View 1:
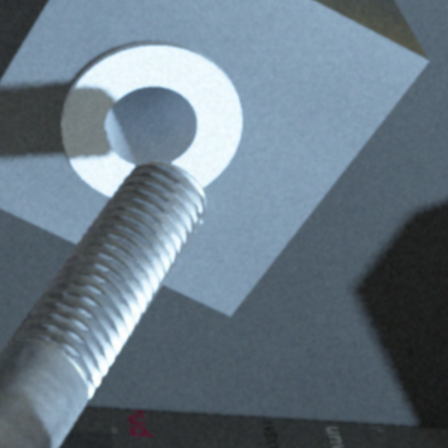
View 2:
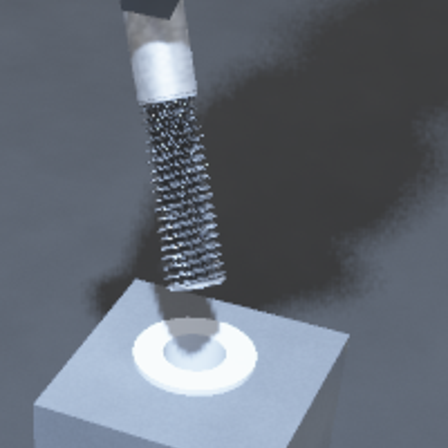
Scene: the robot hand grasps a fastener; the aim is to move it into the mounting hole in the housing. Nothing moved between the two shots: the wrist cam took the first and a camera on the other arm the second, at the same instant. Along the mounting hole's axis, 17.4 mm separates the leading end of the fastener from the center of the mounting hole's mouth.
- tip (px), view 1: [167, 193]
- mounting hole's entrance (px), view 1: [151, 127]
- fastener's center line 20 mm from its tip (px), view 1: [104, 286]
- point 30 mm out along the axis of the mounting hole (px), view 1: [170, 238]
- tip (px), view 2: [196, 285]
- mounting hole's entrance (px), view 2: [194, 352]
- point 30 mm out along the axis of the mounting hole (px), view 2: [205, 228]
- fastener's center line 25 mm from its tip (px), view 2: [177, 160]
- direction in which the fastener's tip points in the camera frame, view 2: [0.19, 0.95, 0.24]
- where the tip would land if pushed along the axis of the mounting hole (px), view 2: [190, 354]
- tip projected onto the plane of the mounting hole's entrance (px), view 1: [156, 132]
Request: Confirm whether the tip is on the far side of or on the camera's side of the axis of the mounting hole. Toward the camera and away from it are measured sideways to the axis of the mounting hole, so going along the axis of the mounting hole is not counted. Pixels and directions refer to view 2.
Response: camera's side
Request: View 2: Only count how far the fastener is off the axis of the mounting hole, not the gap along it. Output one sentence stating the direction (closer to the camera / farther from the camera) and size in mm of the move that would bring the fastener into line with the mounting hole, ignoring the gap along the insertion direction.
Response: Move it 0.9 mm farther from the camera.
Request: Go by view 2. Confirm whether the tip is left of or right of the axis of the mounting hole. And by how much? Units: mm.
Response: 0.7 mm left
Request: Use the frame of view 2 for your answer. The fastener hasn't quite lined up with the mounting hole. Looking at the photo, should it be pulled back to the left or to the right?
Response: It should be pulled back to the right.
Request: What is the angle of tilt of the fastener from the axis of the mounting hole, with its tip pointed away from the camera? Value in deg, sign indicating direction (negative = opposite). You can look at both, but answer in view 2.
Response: -26
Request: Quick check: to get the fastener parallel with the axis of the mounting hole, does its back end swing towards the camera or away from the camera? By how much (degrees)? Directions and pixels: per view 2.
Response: 26° towards
